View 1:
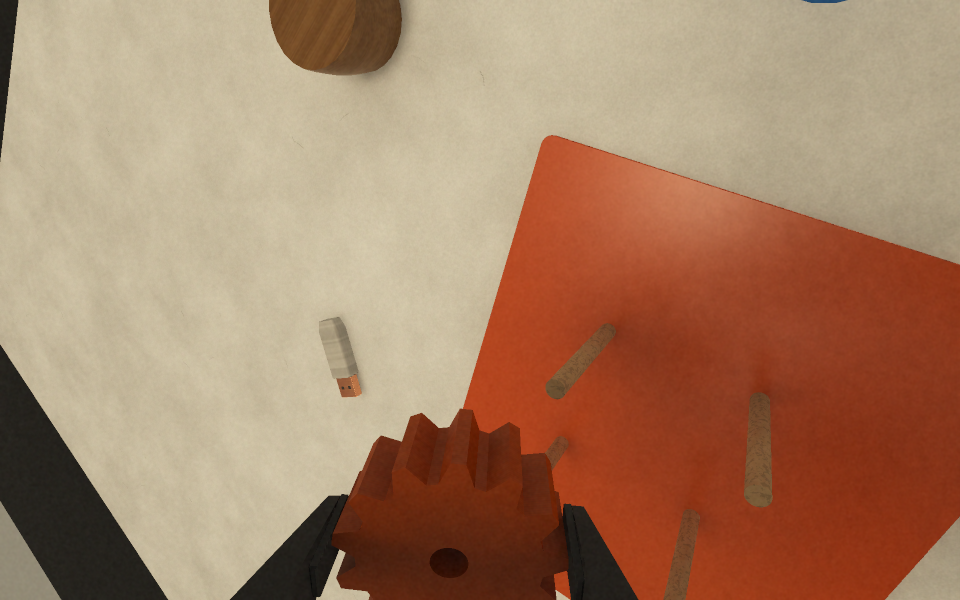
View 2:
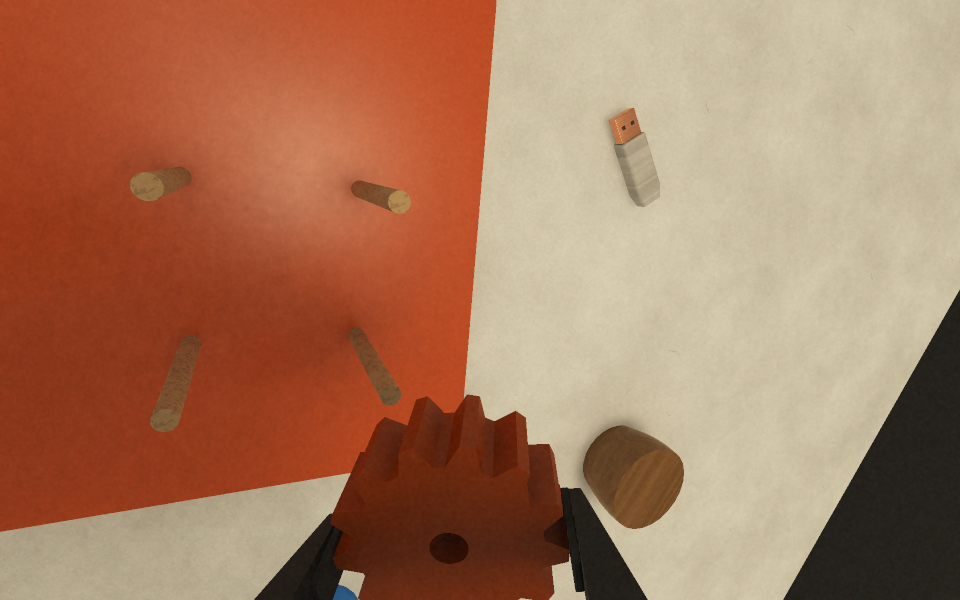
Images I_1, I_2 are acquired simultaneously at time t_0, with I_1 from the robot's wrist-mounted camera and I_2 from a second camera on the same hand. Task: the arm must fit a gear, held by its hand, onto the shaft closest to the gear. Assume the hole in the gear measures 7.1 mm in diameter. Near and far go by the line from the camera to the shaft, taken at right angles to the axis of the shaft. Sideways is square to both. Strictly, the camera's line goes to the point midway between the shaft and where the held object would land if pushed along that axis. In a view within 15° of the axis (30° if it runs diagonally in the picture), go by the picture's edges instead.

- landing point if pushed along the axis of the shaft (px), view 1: (547, 397)
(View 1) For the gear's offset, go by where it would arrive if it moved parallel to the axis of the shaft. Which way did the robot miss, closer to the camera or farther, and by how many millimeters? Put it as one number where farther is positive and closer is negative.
+4 mm
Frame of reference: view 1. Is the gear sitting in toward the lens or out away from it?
out
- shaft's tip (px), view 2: (391, 396)
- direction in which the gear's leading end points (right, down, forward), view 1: [0.04, -0.32, 0.95]
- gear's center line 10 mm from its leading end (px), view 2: (453, 518)
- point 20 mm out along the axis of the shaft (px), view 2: (409, 427)
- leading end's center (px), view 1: (457, 496)
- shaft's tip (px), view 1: (555, 389)
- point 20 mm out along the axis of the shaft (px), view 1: (528, 419)
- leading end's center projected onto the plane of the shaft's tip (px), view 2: (396, 384)
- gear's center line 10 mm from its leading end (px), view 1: (453, 532)
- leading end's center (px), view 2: (457, 483)
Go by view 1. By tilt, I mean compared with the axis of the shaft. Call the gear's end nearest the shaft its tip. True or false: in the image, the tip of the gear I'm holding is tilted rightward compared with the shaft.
False
